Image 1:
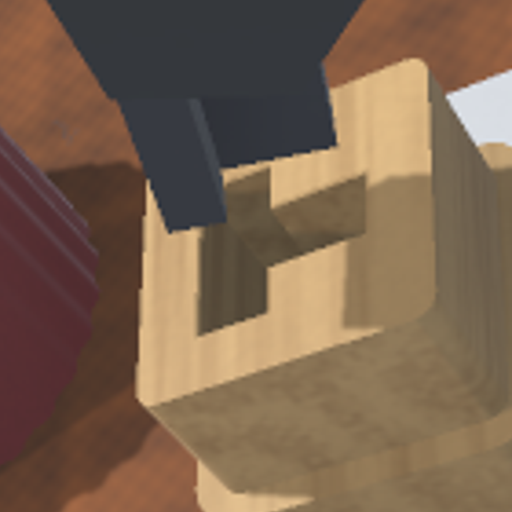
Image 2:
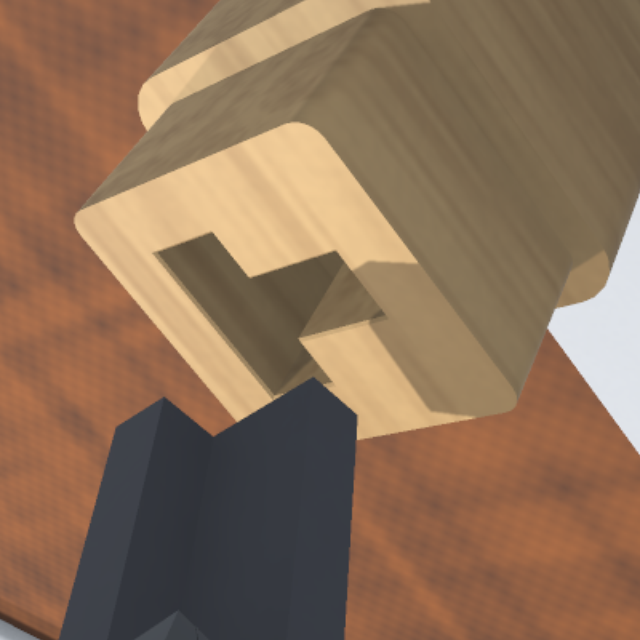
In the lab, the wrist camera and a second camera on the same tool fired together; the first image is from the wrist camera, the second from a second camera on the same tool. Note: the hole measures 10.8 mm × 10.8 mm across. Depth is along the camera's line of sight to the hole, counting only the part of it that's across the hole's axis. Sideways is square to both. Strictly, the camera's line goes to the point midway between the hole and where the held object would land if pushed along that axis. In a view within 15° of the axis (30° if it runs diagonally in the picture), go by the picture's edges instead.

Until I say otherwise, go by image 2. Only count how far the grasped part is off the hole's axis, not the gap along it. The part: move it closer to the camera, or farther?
Farther
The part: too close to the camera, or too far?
Too close
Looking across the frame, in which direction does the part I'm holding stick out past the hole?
To the right.
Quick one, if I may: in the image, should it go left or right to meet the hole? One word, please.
left
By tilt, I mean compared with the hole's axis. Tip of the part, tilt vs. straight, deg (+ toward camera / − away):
-13°
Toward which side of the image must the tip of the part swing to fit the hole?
Right
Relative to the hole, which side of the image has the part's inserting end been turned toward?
Left
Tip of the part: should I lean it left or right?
Right.
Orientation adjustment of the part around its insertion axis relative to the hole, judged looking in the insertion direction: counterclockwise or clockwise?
clockwise
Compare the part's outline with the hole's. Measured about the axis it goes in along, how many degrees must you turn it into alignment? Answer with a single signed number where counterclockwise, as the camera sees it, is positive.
-4 degrees
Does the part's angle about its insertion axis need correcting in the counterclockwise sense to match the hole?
No.
